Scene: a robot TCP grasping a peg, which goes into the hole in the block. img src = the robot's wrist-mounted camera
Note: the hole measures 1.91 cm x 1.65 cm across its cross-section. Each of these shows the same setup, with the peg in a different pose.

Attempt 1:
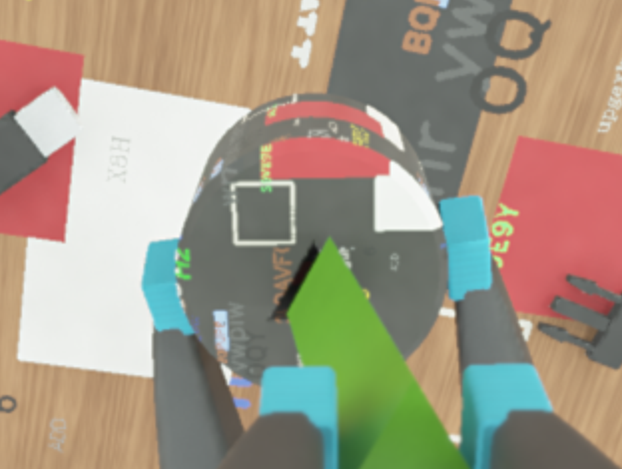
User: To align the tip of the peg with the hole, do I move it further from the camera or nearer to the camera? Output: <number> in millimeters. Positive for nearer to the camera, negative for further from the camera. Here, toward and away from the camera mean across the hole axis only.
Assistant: -3.1

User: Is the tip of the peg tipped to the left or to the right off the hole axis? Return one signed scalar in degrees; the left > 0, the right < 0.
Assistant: 6

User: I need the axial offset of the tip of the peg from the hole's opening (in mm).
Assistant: 3.6 mm

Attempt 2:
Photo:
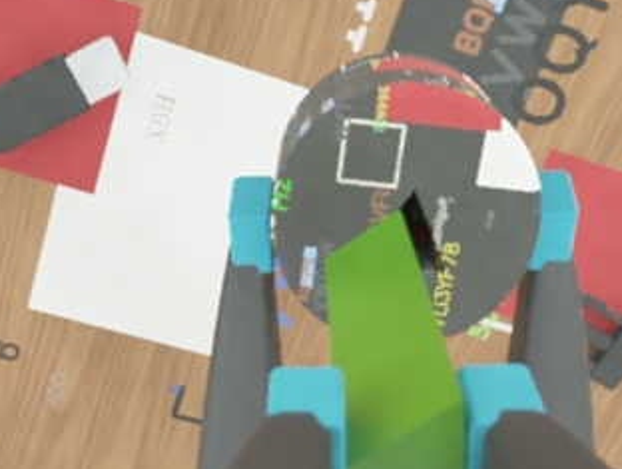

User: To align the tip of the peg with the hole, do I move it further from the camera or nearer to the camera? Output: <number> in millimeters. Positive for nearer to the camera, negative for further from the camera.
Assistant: -2.7

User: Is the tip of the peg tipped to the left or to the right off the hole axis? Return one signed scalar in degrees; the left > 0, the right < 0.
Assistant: 1

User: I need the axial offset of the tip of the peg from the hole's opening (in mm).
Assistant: 10.9 mm

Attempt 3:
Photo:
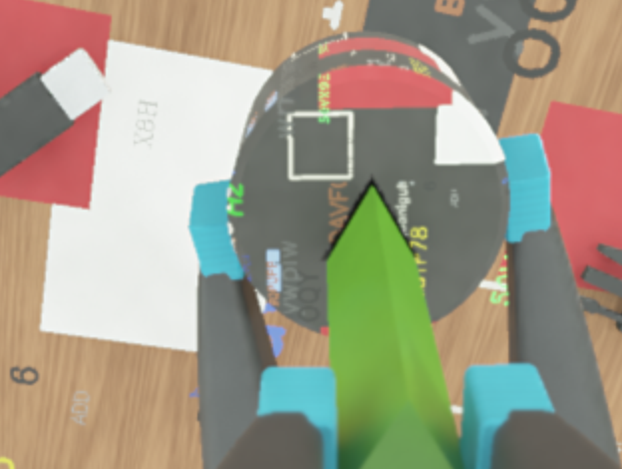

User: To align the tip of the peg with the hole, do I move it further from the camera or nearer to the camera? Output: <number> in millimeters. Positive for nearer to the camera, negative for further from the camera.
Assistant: 0.0

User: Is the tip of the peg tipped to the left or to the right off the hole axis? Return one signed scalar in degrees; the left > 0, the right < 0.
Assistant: 0

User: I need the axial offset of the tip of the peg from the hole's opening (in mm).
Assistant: 2.6 mm

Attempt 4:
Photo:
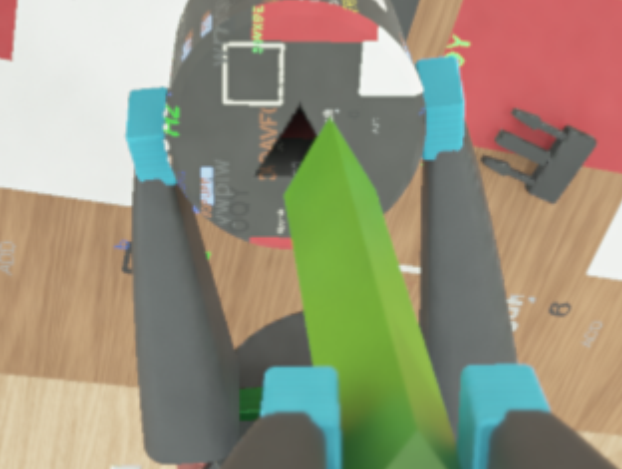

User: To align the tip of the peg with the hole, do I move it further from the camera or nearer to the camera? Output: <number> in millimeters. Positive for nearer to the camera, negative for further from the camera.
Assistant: -9.1

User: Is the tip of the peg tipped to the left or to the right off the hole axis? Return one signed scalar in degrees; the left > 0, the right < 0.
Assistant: 3

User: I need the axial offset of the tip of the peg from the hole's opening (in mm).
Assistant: 26.5 mm

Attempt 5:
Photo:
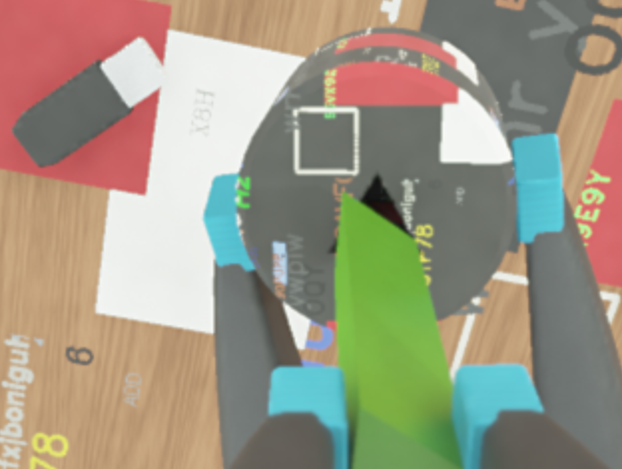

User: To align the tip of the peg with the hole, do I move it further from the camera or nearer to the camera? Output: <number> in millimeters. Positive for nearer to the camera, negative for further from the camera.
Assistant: 0.6

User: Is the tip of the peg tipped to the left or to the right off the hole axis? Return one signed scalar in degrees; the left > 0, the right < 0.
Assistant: 6

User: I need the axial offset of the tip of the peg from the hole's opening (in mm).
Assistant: 4.2 mm

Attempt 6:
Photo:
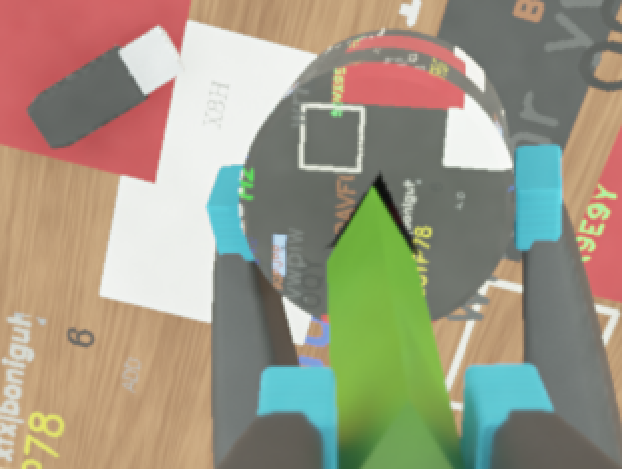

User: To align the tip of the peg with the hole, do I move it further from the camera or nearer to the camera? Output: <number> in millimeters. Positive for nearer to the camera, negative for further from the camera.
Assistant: -0.3

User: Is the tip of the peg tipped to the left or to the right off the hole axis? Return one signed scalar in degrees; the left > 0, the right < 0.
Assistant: 7

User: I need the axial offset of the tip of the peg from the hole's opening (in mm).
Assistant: 7.0 mm

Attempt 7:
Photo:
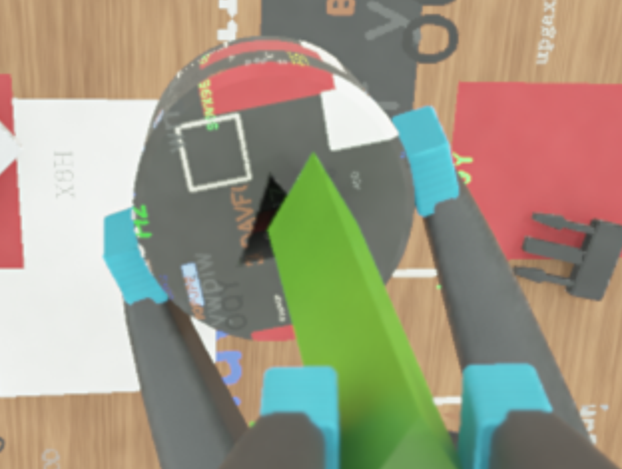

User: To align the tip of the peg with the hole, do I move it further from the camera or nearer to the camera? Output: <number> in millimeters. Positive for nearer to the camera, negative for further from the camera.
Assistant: -4.6

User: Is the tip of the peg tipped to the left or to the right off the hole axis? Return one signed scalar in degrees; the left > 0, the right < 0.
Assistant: 1

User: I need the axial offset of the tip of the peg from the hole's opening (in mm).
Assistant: 3.7 mm

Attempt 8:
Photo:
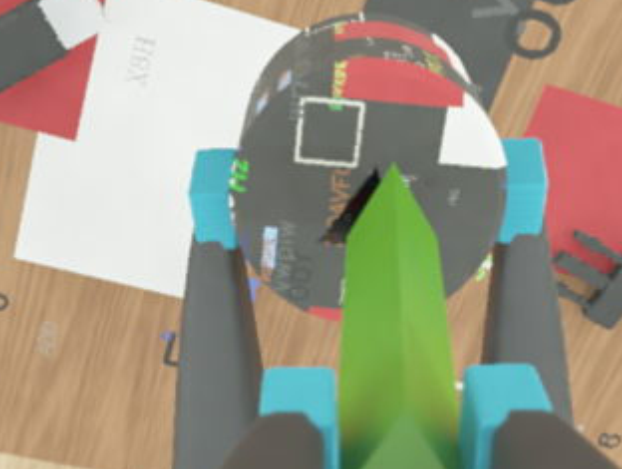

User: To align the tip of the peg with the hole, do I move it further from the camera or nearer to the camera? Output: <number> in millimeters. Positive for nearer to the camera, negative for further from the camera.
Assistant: -3.9

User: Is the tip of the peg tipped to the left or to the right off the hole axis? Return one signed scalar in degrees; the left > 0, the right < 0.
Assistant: -2

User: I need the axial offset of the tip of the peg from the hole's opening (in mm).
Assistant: 7.5 mm
